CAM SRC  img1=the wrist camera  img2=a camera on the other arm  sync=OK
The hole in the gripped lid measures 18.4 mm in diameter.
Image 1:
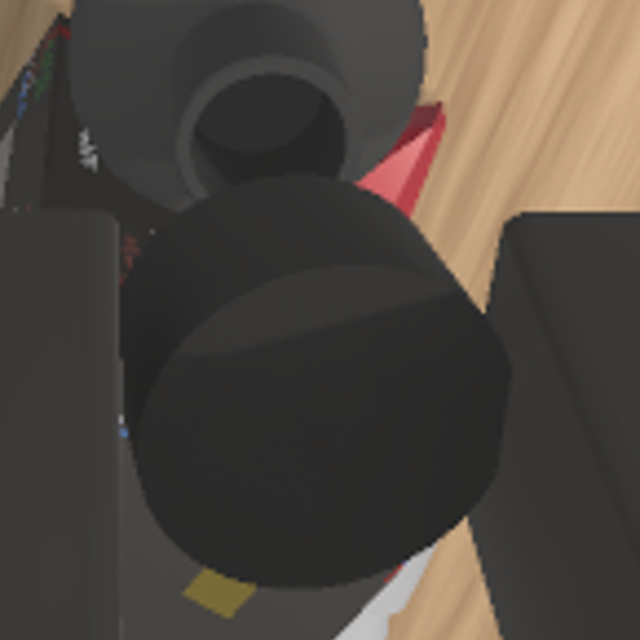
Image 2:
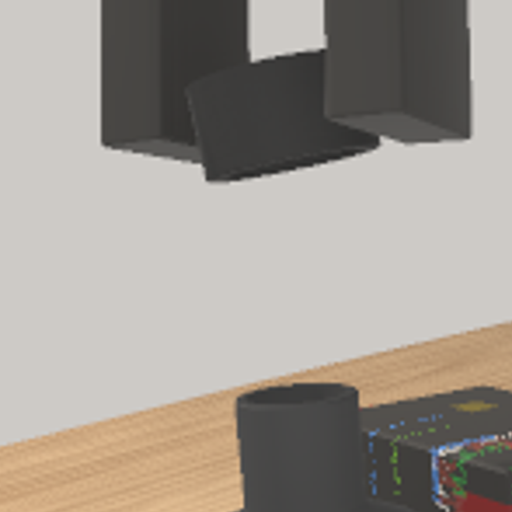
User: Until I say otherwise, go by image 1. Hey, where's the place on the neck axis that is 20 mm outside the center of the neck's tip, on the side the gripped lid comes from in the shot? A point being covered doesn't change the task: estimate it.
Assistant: [296, 255]

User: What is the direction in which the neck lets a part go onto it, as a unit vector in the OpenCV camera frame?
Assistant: [0.01, -0.43, 0.91]

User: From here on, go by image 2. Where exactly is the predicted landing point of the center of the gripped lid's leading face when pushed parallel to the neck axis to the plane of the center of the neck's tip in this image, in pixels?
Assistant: [313, 394]

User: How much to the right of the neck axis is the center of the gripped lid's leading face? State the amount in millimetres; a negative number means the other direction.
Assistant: 2

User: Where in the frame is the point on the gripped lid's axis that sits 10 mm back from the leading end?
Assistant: [277, 89]

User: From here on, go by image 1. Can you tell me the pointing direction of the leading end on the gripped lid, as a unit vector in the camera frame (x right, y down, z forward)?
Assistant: [-0.13, -0.42, 0.90]

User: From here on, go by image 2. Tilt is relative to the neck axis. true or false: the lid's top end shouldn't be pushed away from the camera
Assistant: true

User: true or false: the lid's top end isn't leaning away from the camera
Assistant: false

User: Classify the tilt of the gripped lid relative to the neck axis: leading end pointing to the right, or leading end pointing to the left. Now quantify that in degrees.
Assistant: Right, 7.1°

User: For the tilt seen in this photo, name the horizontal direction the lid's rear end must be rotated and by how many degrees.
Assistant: Right, 7.1°

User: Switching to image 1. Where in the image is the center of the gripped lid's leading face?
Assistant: [276, 328]

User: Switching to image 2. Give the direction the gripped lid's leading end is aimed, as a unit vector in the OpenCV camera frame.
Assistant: [0.21, 0.96, 0.18]

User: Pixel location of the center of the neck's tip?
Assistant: [296, 394]

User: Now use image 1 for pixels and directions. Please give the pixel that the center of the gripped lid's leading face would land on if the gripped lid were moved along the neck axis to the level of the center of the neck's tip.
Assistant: [238, 147]

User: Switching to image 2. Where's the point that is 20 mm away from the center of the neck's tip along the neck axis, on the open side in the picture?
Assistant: [283, 244]

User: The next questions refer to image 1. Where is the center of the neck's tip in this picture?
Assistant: [268, 146]

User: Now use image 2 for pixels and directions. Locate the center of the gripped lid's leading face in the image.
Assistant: [293, 164]
